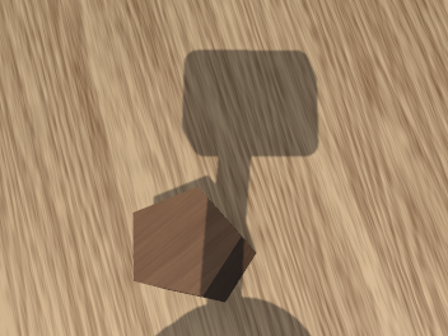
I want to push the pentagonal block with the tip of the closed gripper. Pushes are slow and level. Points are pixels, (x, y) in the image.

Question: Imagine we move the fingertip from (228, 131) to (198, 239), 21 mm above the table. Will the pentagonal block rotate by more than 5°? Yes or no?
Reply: No
